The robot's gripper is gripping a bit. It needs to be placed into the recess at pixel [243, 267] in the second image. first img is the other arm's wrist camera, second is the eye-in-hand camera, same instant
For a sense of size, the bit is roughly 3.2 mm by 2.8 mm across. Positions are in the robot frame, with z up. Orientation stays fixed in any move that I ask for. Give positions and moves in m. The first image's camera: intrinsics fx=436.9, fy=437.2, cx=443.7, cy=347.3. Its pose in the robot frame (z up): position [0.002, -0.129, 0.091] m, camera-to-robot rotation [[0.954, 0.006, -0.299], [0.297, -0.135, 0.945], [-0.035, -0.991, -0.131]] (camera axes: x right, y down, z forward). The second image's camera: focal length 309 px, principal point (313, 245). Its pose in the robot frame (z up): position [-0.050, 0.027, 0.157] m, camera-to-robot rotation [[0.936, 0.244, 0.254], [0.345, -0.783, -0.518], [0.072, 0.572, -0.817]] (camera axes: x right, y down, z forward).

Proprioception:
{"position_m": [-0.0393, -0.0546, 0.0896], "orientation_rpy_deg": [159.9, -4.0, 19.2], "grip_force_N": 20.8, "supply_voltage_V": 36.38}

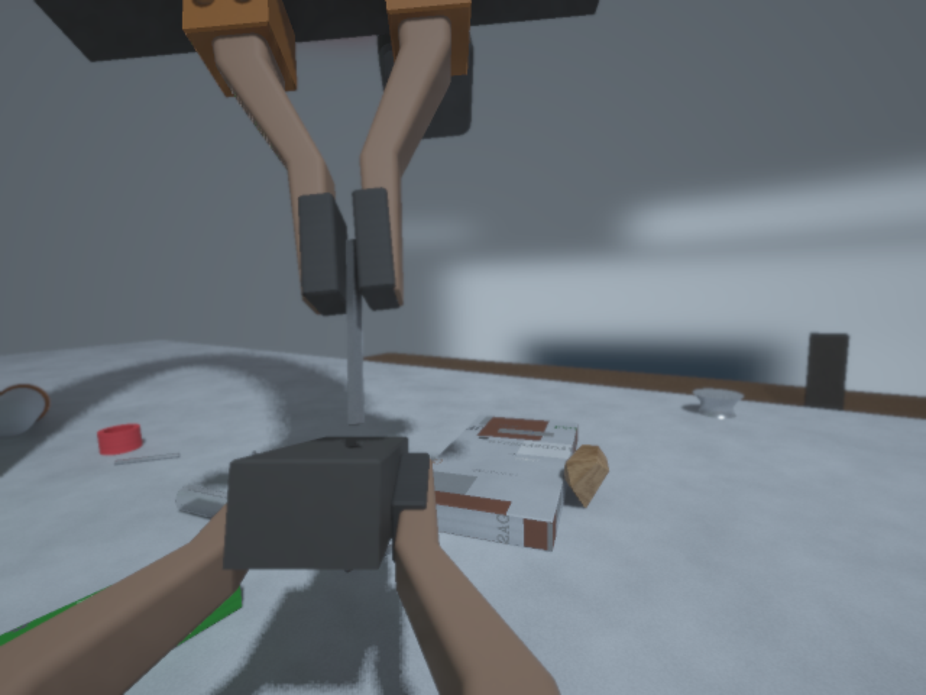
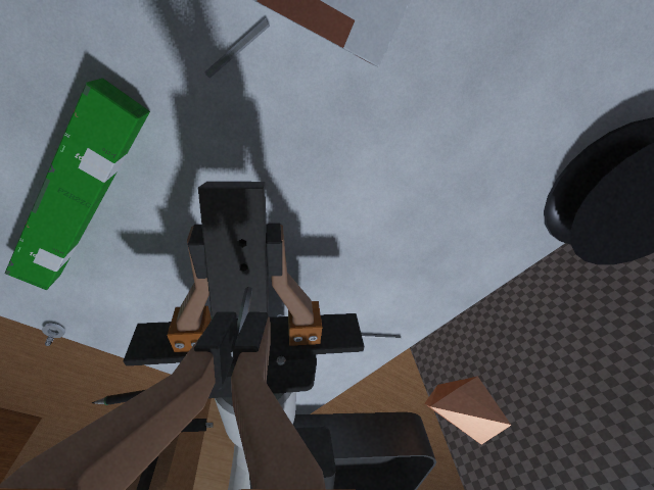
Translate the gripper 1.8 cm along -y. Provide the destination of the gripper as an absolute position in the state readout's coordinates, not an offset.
[-0.0393, -0.0726, 0.0896]
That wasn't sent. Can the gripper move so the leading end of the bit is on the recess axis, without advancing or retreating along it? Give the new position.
[-0.0435, -0.0485, 0.0877]
